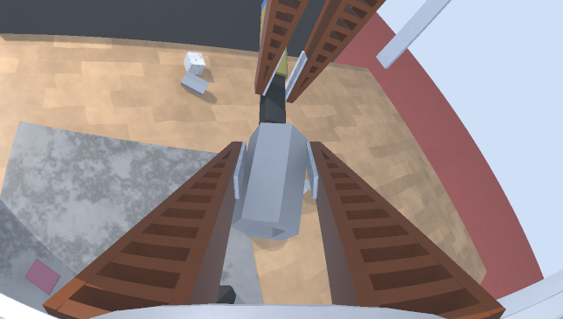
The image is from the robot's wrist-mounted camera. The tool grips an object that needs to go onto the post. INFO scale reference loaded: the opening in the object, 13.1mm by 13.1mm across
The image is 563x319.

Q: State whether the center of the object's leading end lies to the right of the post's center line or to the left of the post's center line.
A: Right

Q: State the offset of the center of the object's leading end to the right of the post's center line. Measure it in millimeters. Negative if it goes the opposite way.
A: 4

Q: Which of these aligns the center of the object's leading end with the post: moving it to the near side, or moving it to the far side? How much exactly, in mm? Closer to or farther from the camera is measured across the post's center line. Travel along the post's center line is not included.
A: 32 mm to the far side

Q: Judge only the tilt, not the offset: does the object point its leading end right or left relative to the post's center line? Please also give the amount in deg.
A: 7° right
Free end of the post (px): (272, 126)
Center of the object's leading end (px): (278, 138)
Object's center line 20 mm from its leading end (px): (272, 177)

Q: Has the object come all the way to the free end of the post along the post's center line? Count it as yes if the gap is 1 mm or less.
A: No
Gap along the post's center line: 27 mm
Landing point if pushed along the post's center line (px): (278, 92)
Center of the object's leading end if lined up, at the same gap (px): (271, 167)
